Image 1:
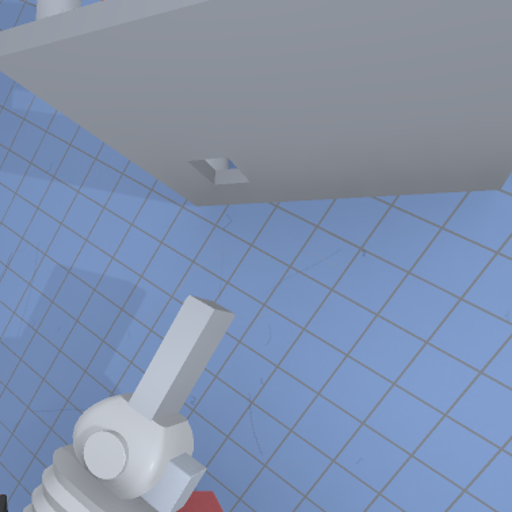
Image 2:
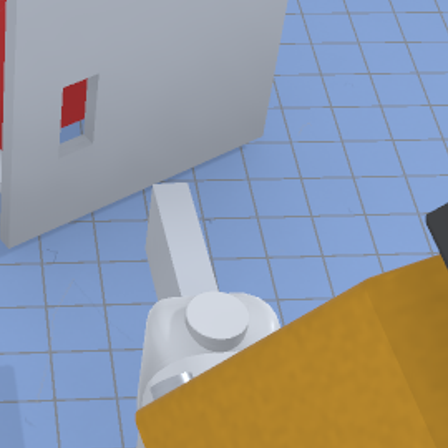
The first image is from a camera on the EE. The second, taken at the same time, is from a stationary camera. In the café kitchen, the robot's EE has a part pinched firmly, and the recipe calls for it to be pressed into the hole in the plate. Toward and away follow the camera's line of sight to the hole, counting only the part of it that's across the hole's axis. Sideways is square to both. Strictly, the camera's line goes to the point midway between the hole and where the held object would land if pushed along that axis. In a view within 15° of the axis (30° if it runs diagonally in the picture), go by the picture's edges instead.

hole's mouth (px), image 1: (220, 172)
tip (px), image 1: (213, 304)
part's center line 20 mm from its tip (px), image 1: (160, 398)
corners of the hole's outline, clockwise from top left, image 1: (187, 161), (227, 157), (250, 182), (214, 184)
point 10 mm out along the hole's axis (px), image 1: (215, 229)
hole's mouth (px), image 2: (78, 116)
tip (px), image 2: (165, 213)
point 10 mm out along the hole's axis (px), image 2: (114, 153)
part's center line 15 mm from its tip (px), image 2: (184, 288)
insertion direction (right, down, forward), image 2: [-0.56, -0.59, 0.59]
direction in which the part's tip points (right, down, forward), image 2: [-0.14, -0.68, 0.72]
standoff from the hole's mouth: 2.3 cm
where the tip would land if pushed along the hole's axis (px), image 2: (78, 124)
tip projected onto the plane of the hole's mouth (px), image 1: (223, 174)
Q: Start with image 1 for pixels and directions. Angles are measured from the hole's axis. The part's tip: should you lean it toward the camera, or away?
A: away
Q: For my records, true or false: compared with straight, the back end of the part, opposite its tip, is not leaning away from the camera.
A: False
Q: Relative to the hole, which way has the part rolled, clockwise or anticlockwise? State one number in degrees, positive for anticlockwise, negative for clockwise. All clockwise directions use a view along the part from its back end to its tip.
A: 0
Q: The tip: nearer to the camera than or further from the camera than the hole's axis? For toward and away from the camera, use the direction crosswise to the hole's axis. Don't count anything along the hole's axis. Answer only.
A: further
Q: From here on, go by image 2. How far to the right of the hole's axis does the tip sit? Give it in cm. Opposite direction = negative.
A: -0.1
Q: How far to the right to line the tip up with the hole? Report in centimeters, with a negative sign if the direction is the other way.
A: 0.1
